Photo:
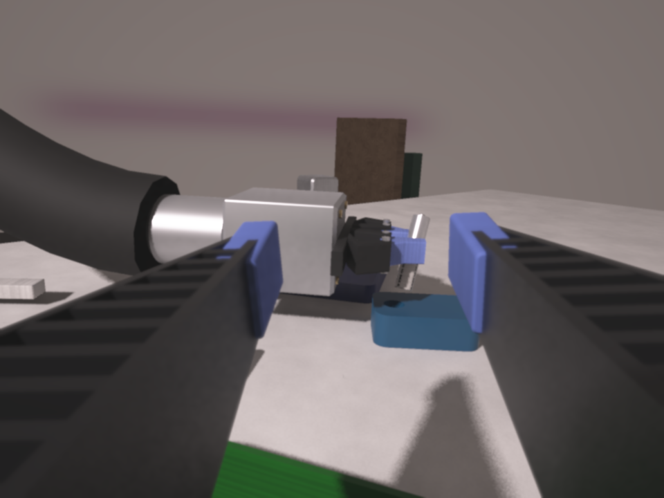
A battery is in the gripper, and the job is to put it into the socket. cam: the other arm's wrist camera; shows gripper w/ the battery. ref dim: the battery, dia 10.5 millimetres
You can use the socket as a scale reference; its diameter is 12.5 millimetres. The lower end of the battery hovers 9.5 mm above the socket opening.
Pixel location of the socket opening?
(394, 303)
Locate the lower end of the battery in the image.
(403, 289)
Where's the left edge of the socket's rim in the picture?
(383, 302)
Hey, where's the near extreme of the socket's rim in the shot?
(393, 307)
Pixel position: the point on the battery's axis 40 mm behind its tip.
(420, 223)
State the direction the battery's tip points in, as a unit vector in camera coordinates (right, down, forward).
[-0.26, 0.97, -0.04]
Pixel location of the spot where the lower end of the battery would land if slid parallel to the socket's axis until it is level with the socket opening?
(401, 304)
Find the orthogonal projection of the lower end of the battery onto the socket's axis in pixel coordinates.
(395, 288)
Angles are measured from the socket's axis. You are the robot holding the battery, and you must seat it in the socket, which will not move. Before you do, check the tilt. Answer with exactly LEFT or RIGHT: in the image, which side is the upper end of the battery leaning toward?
RIGHT
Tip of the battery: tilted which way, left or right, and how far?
10° to the left
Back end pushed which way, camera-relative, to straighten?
Toward the camera.
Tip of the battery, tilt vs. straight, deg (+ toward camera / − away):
18°
